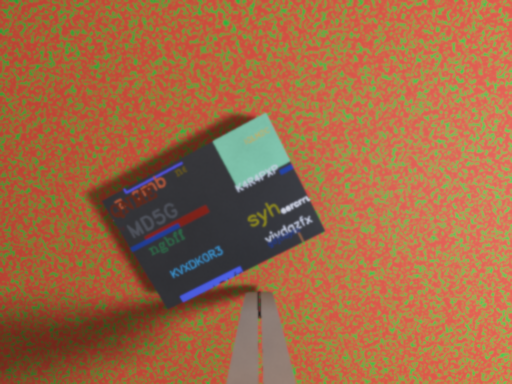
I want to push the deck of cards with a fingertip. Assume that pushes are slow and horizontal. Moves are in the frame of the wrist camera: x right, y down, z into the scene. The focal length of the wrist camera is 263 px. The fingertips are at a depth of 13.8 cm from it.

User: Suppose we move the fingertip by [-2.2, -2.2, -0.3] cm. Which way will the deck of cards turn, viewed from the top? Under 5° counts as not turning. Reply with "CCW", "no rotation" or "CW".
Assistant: CW
